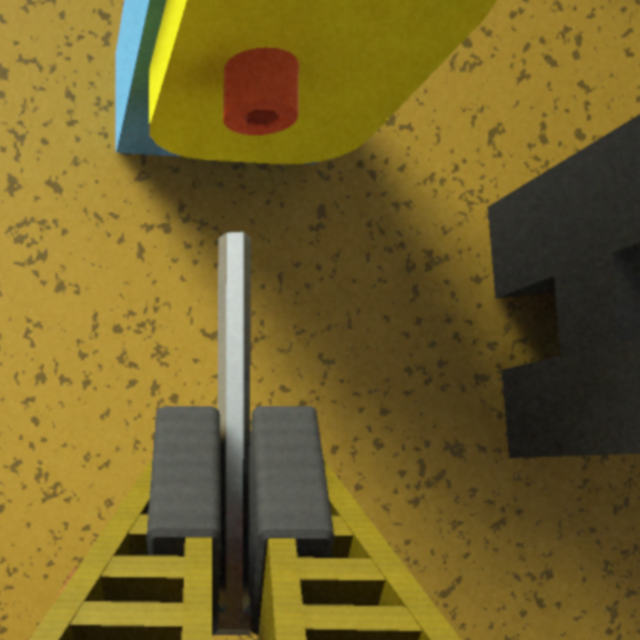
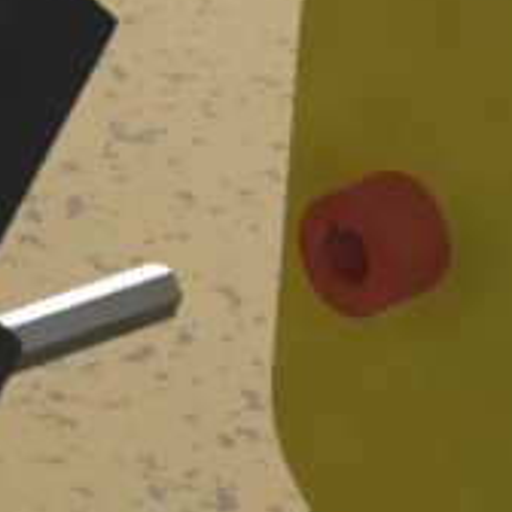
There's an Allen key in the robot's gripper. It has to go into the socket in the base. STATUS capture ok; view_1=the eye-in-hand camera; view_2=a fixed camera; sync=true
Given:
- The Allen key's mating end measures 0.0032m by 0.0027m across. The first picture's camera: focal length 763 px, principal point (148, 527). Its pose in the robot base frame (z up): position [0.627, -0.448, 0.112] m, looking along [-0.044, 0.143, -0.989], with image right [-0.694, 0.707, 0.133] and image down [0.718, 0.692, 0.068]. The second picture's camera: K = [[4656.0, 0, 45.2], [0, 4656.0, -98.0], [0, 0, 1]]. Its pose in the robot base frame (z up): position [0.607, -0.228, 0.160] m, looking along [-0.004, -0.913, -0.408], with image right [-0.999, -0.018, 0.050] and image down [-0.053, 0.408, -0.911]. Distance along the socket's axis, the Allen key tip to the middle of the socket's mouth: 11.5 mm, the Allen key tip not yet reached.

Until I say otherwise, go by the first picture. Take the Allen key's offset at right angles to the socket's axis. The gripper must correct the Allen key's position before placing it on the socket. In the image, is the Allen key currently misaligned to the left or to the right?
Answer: To the left

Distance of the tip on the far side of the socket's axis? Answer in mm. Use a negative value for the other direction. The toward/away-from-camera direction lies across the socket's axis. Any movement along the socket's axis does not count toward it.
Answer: -1

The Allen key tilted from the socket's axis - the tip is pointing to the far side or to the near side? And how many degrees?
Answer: far side, 3 deg

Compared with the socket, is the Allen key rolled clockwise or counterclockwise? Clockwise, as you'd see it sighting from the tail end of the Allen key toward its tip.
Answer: counterclockwise
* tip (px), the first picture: (234, 236)
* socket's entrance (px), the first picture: (260, 118)
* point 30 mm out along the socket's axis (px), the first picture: (256, 428)
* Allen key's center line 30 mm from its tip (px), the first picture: (233, 545)
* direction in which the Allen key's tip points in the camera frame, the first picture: [0.00, -1.00, -0.01]
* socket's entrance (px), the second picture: (344, 256)
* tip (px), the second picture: (165, 290)
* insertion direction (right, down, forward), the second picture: [0.73, -0.25, 0.64]
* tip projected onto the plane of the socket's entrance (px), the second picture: (311, 228)
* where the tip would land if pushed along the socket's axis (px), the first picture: (235, 114)
